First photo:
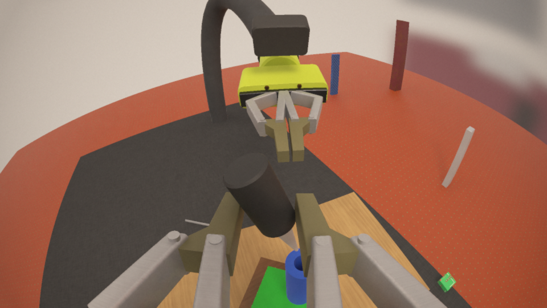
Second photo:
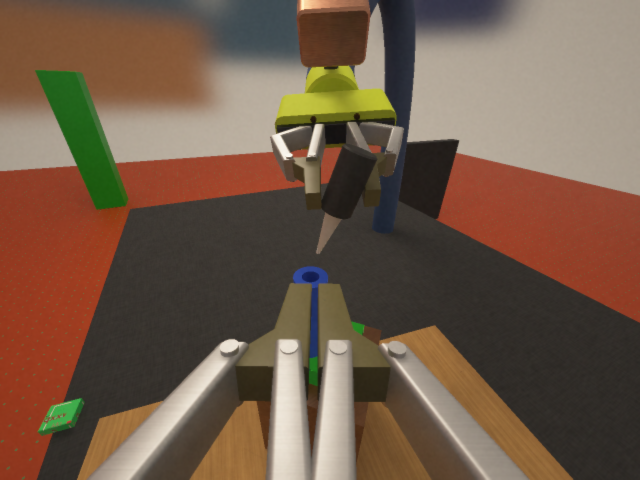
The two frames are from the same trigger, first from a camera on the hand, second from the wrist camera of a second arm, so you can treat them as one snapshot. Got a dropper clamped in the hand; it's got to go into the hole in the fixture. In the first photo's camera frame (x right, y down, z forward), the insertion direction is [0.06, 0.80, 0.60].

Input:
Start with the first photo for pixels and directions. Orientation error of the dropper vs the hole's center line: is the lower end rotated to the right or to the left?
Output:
right

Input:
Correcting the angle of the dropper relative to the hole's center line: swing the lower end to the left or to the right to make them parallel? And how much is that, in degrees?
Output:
left, 18 deg

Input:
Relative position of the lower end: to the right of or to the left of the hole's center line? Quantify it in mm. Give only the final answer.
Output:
left, 4.7 mm

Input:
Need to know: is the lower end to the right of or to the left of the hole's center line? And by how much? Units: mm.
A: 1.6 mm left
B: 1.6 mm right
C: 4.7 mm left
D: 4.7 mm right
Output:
C

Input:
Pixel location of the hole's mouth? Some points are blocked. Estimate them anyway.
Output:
(302, 263)

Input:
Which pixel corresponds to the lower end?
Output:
(296, 249)

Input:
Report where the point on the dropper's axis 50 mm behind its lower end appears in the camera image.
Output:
(263, 199)

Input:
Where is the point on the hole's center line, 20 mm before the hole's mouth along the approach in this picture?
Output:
(304, 249)

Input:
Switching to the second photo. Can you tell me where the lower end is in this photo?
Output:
(317, 253)

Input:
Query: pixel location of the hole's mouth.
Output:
(310, 276)

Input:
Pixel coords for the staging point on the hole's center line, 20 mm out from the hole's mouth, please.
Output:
(310, 252)

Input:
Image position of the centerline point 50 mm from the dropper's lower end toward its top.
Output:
(346, 183)

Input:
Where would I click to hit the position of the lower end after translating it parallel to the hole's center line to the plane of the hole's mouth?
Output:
(317, 276)

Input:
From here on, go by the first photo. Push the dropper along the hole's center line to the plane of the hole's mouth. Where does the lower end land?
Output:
(296, 263)

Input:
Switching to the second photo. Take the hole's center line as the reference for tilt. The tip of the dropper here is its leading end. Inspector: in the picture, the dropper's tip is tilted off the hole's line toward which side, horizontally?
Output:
Left

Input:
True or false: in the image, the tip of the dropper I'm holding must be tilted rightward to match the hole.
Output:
True
